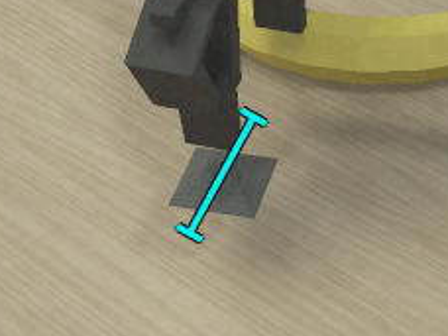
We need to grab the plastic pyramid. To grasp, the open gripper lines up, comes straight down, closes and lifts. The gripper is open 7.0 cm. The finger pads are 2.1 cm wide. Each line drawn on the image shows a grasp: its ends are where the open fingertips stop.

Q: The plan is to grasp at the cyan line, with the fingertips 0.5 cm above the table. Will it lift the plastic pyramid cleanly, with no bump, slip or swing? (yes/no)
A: no
